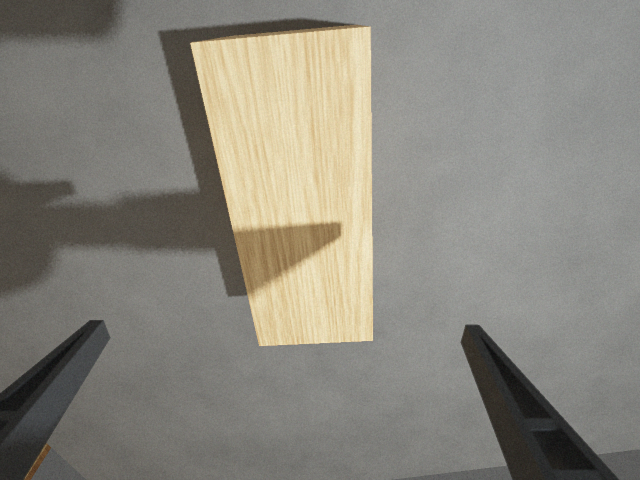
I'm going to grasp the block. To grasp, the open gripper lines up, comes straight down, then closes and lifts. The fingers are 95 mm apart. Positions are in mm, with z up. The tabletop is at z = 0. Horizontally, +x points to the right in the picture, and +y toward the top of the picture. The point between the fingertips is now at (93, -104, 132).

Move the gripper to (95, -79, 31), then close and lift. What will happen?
It's held firmly, and lifts cleanly.

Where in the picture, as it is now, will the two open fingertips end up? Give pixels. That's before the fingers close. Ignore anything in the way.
(204, 134) and (408, 136)

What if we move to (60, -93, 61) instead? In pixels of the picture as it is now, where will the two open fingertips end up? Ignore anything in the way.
(106, 187) and (334, 189)

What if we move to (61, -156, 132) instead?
(58, 440) and (338, 445)
